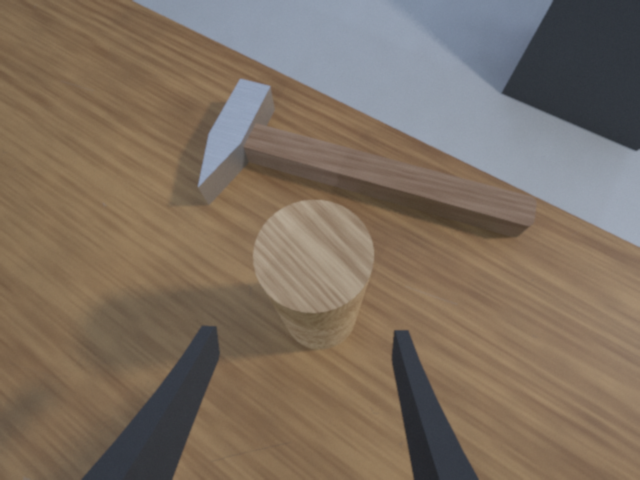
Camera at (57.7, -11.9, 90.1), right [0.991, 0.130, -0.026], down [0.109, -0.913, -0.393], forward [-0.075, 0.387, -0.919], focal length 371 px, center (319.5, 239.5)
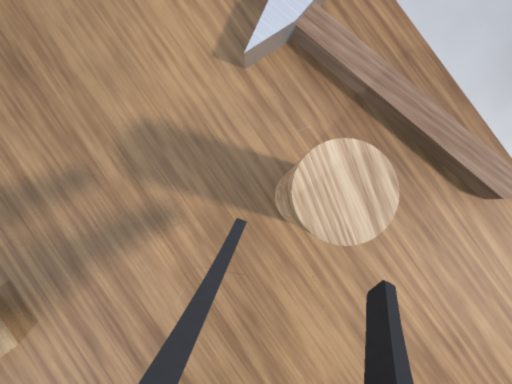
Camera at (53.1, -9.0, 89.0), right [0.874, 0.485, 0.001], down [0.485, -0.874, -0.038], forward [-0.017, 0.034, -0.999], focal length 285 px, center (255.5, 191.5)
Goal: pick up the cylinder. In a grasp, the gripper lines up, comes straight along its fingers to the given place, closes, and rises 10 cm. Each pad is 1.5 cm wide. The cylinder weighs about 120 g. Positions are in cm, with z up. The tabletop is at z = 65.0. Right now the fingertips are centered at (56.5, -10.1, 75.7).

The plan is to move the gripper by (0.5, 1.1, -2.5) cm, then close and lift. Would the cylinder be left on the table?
Yes.

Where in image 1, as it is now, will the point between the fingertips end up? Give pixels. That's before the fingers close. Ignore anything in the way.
(323, 327)

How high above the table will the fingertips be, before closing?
8.1 cm

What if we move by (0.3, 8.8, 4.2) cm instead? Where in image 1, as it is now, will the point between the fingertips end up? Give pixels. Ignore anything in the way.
(340, 80)

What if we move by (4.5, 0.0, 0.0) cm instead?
(424, 357)

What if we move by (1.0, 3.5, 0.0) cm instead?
(341, 258)

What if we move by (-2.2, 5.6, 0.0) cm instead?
(274, 205)
